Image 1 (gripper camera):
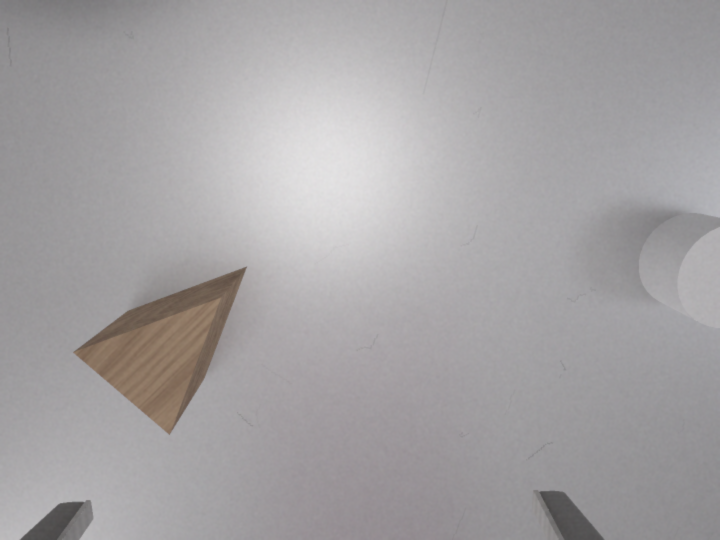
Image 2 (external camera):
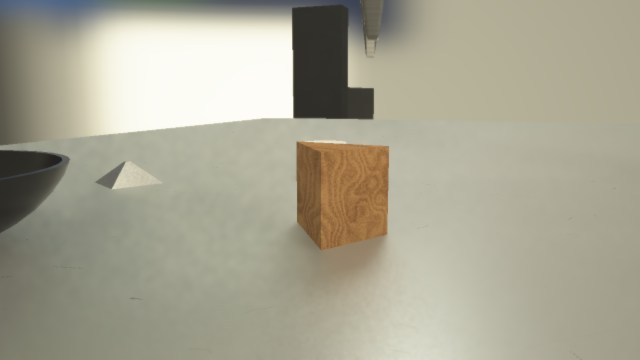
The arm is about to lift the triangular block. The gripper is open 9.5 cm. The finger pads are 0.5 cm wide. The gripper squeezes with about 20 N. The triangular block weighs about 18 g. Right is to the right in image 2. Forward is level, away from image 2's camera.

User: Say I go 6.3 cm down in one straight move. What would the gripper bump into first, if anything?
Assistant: The triangular block
